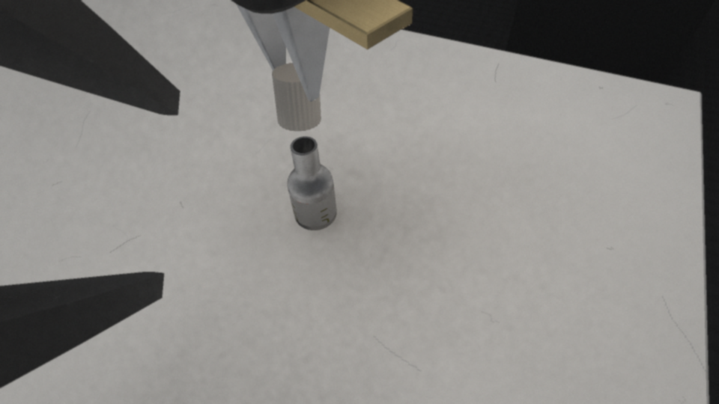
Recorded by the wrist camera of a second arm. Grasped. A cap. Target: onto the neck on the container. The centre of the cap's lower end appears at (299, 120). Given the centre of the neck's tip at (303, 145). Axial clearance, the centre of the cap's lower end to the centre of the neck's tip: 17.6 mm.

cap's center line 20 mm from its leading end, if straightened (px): (293, 86)
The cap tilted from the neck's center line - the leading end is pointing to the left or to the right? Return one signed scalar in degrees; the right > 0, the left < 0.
-4.4
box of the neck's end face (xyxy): [290, 135, 317, 155]
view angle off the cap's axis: 60.2 deg
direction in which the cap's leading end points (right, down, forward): [-0.01, 0.76, 0.65]
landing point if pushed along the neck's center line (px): (304, 145)
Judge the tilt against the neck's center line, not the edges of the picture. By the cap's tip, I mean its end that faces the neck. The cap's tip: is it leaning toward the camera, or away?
toward
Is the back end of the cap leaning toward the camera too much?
No
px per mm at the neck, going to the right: 2.0
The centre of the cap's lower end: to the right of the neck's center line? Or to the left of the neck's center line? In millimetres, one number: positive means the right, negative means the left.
0
